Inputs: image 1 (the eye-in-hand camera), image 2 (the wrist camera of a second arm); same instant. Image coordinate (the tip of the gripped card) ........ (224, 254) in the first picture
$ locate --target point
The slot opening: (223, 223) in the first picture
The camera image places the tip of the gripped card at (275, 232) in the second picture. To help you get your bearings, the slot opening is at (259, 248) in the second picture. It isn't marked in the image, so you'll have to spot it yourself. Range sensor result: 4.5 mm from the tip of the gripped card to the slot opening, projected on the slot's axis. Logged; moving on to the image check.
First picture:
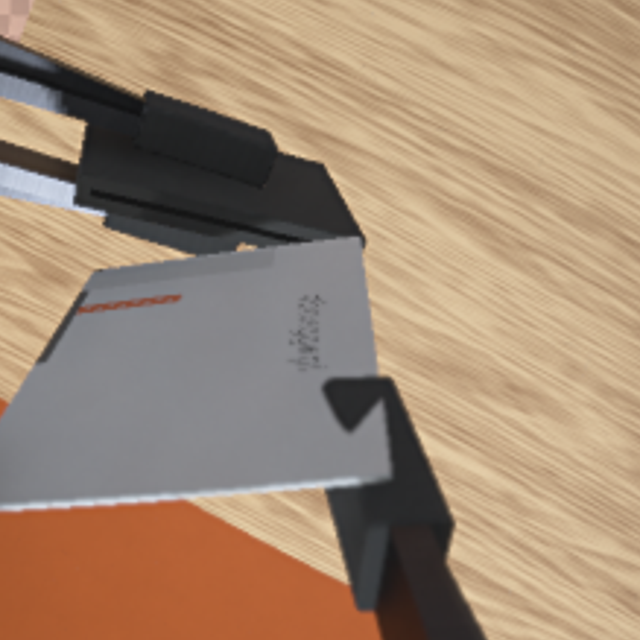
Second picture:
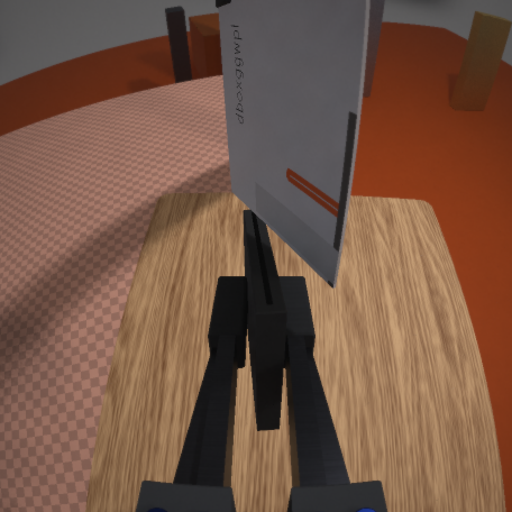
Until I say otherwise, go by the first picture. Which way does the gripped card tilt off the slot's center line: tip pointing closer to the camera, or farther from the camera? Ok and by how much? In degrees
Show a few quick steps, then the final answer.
Tip at (224, 254)
50 mm back along its center line: (194, 363)
If it were straight, that would be at (254, 392)
The difference has a component of 36.9 px closer to the camera
At about 5.6 px/mm, that's 36.9 / 5.6 = 6.6 mm
Its tail end leans asin(6.6 / 50) = 8° that way, so its tip points farther from the camera
=> Farther, 8°
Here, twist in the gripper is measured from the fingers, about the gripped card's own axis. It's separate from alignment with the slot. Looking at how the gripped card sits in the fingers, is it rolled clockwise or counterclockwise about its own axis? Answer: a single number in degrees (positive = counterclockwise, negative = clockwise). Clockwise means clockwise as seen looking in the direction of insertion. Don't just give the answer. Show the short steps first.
Across its tip, its midline runs from (101, 270) to (353, 238)
Square in the fingers, that would run from (98, 250) to (353, 259)
So it's rolled about 10° counterclockwise
=> 10
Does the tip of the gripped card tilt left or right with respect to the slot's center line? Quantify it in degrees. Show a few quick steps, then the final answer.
Tip at (224, 254)
50 mm back along its center line: (194, 363)
If it were straight, that would be at (254, 392)
The difference has a component of 52.0 px left
At about 6.64 px/mm, that's 52.0 / 6.64 = 7.8 mm
Its tail end leans asin(7.8 / 50) = 9° that way, so its tip points right
=> Right, 9°
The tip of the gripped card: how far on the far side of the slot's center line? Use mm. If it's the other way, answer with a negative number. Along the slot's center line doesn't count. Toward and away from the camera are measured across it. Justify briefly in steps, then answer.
The first picture: tip at (224, 254), slot at (223, 223)
The second picture: tip at (275, 232), slot at (259, 248)
Let g be the gap along the axis, d the offset away from the first picture's camera, and s the offset to the right in the first picture
s ≈ -1.2 mm
In the first picture it looks 6.1 mm out along the axis: 0.4 g + 0.92 d + 0.01 s = 6.1
In the second picture it looks 4.7 mm out along the axis: 0.88 g + 0.26 d + 0.4 s = 4.7
Solving: g = 4.5 mm, d = 4.7 mm
=> 4.7
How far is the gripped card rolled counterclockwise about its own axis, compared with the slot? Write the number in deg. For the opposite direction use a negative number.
26
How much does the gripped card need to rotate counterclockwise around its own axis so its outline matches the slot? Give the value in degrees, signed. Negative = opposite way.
-26
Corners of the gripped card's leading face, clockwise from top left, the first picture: (100, 268), (352, 236), (353, 240), (101, 273)
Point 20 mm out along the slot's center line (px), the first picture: (233, 265)
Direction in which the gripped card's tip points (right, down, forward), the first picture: [0.16, -0.41, 0.90]
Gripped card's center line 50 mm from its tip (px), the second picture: (274, 58)
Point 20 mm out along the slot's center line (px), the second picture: (259, 183)
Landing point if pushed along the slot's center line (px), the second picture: (275, 245)
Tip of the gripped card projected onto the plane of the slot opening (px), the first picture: (222, 245)
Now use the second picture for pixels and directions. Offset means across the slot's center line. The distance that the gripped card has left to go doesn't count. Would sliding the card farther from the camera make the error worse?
Yes
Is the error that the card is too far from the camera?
Yes
